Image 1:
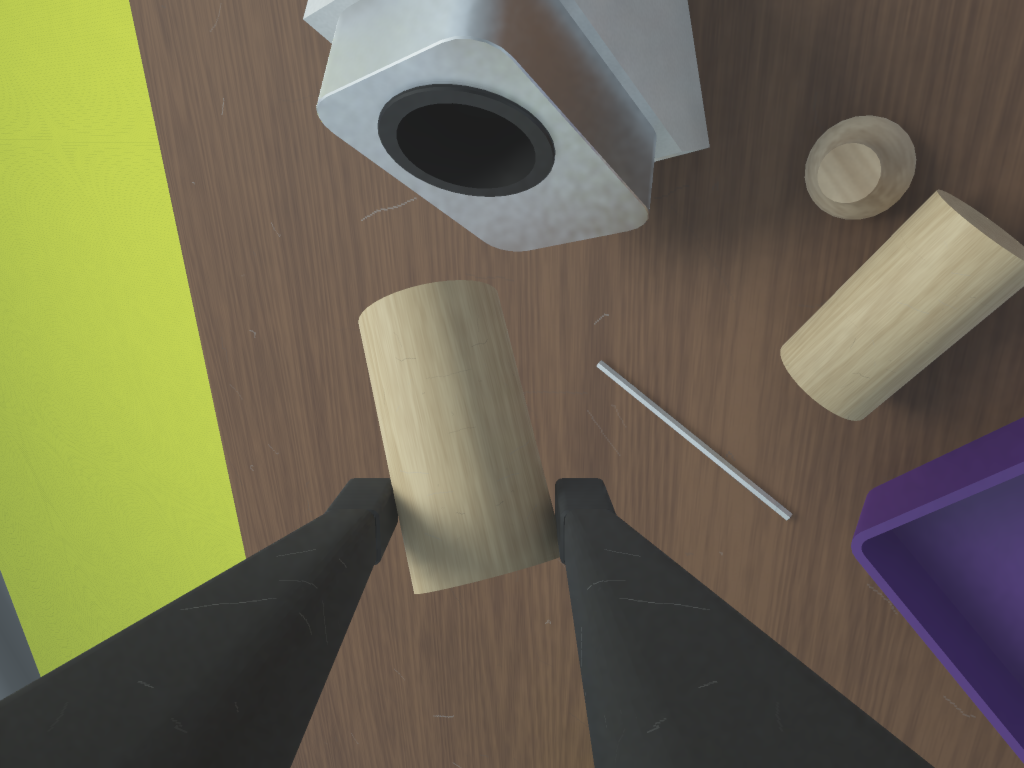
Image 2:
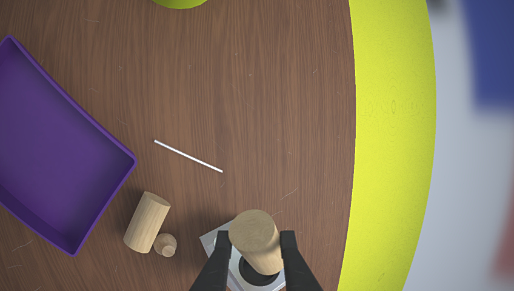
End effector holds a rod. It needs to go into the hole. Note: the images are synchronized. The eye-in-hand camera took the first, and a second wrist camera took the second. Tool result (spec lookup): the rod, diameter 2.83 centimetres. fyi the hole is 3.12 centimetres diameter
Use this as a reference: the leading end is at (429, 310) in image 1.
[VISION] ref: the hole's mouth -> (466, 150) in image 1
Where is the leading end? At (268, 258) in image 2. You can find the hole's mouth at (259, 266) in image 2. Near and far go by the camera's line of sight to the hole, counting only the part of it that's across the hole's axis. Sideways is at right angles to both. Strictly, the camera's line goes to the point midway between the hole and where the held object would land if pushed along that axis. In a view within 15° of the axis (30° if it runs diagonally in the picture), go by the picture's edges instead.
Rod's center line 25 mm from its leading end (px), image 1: (457, 430)
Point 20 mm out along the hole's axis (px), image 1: (451, 231)
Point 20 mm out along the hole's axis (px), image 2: (263, 260)
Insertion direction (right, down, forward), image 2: [-0.14, 0.70, 0.70]
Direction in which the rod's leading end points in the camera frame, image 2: [0.24, 0.71, 0.66]
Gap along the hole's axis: 40.2 mm
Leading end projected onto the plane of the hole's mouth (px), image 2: (260, 270)
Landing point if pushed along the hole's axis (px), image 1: (461, 137)
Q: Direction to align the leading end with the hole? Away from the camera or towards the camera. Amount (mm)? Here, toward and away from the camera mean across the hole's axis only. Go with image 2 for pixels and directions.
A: 3.5 mm away
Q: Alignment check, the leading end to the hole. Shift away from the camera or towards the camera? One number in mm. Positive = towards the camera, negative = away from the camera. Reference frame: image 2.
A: -3.5
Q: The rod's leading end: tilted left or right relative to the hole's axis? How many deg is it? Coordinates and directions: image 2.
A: 20 deg right
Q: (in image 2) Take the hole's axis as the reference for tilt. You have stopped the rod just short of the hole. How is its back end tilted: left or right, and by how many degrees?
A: Left, 20°
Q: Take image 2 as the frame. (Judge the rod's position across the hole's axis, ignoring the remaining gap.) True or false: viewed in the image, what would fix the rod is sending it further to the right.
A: False
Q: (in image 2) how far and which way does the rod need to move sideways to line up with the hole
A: 2.9 mm left
